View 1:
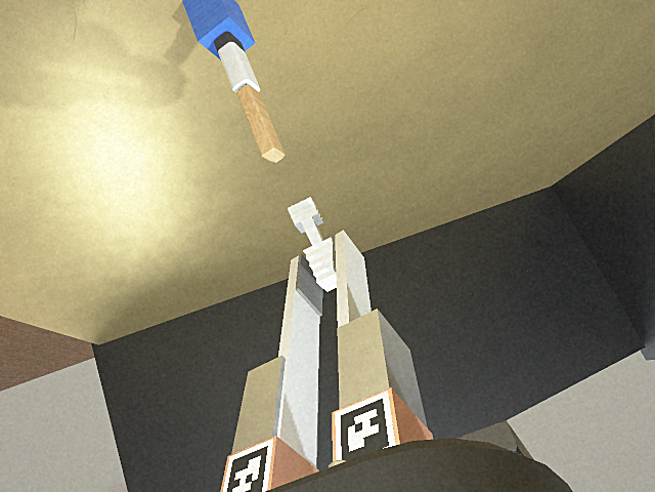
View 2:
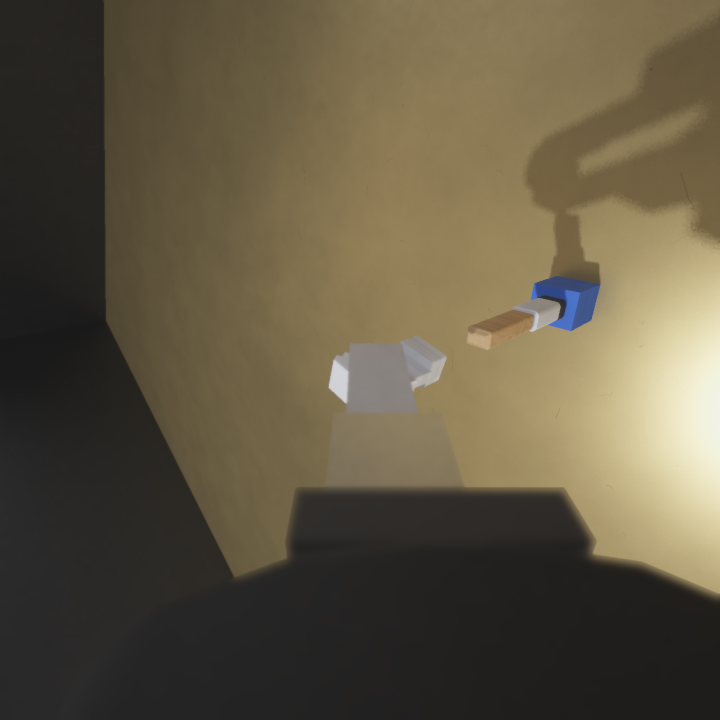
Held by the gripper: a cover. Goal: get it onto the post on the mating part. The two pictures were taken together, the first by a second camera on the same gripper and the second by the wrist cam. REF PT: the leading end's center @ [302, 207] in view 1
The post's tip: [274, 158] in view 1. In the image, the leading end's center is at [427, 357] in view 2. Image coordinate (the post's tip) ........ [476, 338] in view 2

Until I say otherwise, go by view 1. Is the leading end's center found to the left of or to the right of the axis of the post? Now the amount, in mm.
3.2 mm right
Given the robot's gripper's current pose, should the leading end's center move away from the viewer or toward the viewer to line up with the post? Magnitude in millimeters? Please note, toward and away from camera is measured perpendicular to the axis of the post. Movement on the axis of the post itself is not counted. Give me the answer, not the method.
2.9 mm toward
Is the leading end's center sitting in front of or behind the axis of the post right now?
Behind
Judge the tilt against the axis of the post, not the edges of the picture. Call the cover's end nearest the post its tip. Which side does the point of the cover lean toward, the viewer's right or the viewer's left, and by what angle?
The viewer's left, 2°
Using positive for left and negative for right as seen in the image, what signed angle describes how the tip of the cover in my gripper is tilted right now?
2°
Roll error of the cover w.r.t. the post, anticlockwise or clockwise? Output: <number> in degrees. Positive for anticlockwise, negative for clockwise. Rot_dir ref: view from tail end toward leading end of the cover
-15
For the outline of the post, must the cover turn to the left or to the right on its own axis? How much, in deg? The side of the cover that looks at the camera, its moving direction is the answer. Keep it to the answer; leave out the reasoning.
15° left
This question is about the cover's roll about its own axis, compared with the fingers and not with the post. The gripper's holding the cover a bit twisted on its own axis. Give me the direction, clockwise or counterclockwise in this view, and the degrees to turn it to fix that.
Counterclockwise, 15°
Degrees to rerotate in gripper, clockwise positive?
-15°
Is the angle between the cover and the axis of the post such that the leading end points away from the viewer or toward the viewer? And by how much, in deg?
1° away
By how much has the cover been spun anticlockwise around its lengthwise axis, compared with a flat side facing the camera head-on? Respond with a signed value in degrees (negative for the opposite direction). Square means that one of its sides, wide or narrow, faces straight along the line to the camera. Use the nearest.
4
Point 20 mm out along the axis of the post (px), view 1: [289, 194]
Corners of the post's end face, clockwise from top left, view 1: [266, 158], [274, 153], [283, 158], [275, 163]
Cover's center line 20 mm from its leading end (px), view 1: [319, 245]
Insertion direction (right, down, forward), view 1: [-0.37, -0.89, 0.25]
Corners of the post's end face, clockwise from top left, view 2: [468, 330], [485, 336], [484, 347], [466, 341]
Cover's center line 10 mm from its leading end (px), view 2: [410, 365]
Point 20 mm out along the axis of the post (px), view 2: [447, 351]
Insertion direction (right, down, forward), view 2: [0.73, -0.26, 0.64]
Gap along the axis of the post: 27.0 mm
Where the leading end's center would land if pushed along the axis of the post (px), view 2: [467, 340]
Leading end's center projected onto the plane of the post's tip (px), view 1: [282, 158]
